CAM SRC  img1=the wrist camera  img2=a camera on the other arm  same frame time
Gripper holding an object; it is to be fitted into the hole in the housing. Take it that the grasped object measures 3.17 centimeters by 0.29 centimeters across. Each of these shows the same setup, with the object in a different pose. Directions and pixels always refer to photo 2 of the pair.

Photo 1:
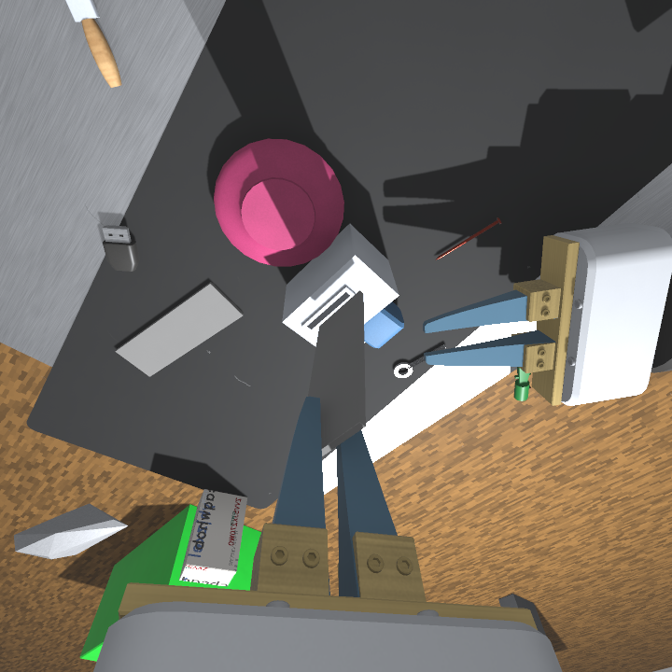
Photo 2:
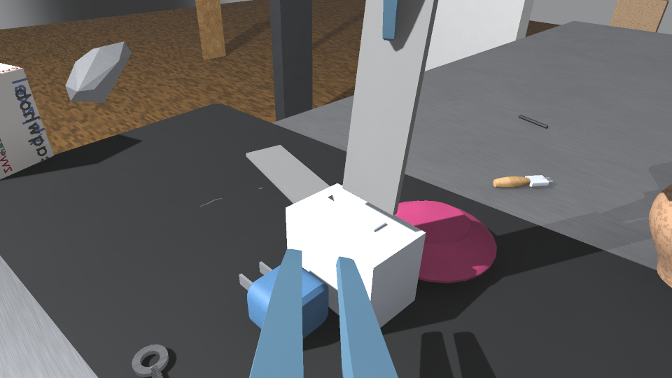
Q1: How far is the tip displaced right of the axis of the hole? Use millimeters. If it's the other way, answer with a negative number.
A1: +7.5

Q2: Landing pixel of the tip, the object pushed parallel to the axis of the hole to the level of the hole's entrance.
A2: [367, 217]

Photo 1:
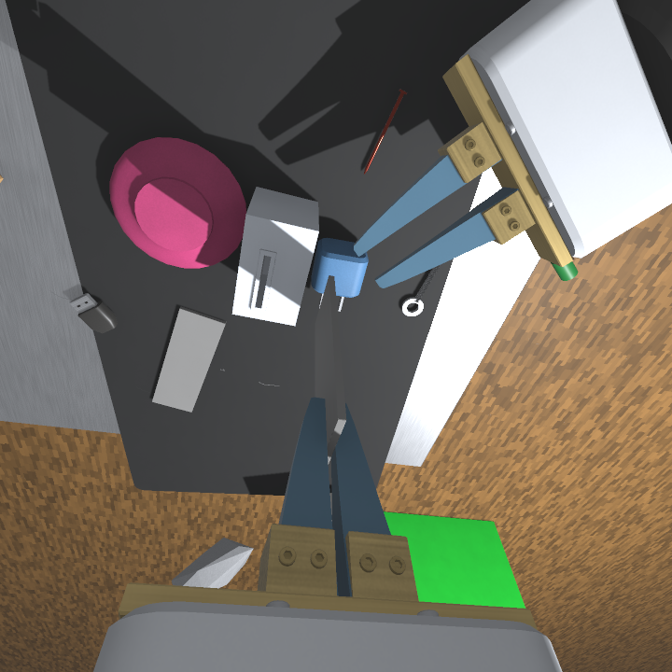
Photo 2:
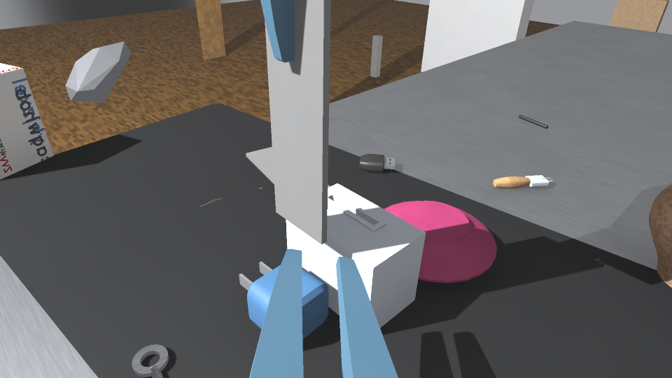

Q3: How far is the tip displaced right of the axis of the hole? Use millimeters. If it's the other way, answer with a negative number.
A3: -24.2

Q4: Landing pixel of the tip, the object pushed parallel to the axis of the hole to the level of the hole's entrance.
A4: [300, 237]

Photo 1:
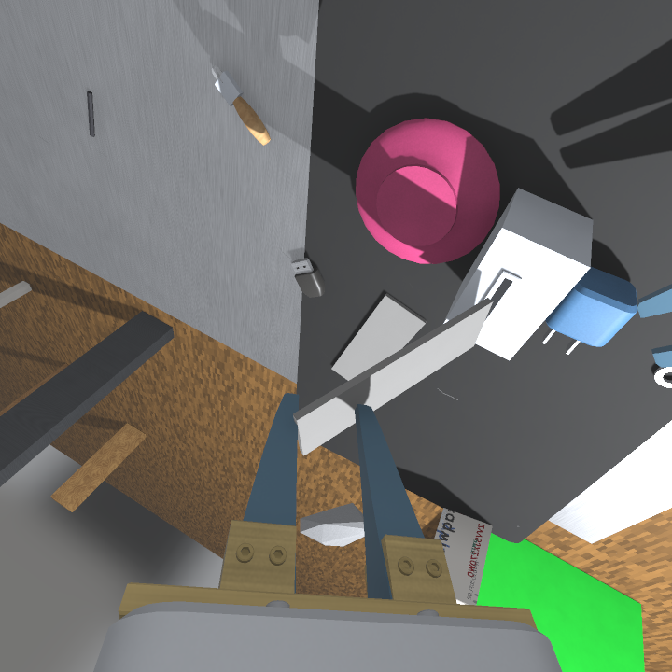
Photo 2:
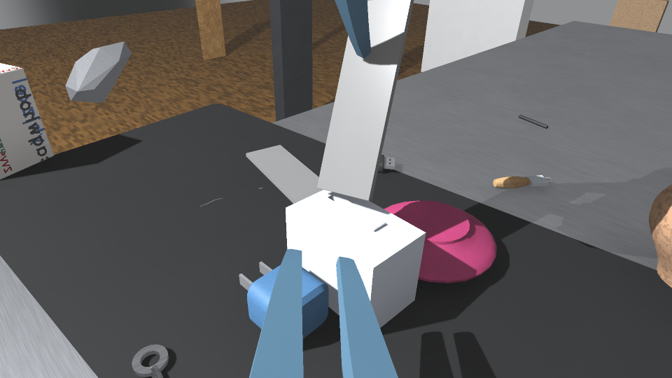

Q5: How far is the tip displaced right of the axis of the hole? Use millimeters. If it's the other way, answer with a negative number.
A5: -4.9

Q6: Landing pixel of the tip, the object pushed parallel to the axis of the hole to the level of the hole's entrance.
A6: [342, 203]

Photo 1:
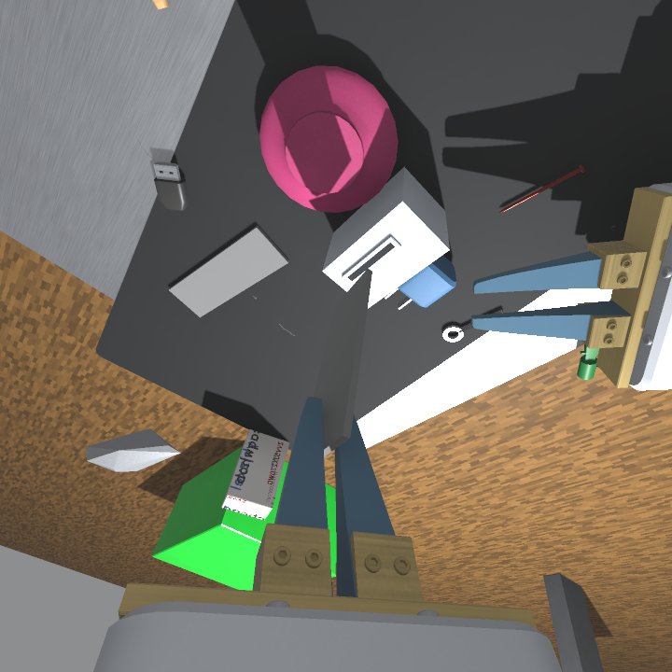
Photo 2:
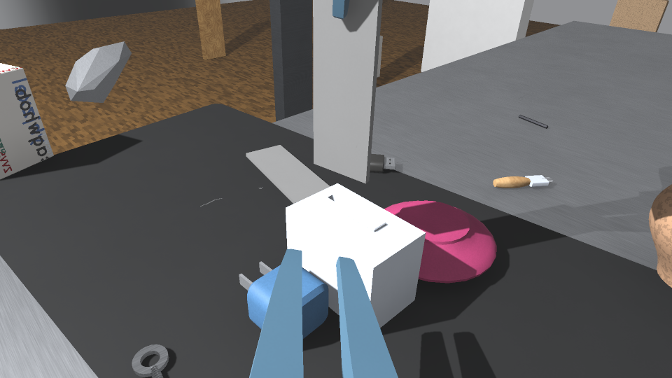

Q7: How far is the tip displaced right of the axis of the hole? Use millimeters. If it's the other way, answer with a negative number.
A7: -6.7

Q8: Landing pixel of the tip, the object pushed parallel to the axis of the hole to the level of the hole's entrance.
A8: [339, 200]

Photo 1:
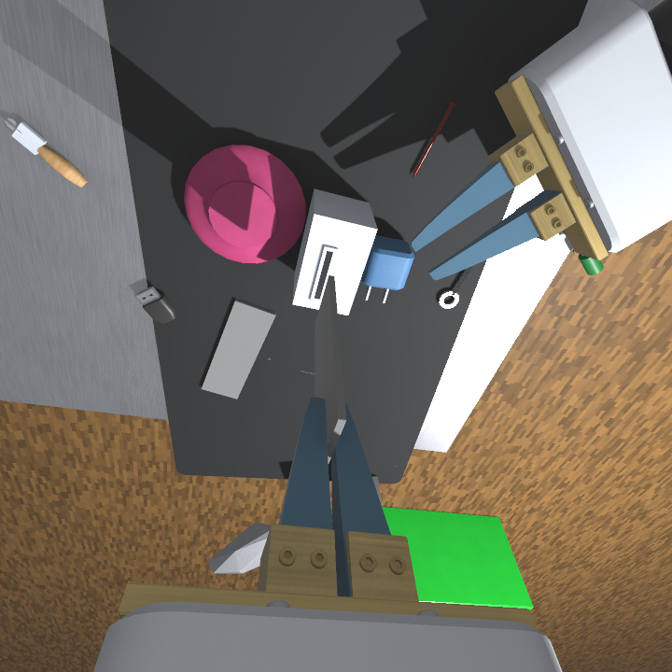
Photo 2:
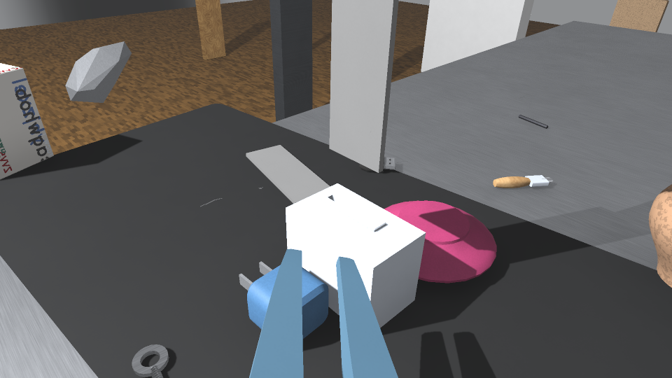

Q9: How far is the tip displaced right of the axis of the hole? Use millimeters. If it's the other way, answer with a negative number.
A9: 0.0

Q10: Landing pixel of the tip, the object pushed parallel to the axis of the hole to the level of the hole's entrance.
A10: [352, 209]
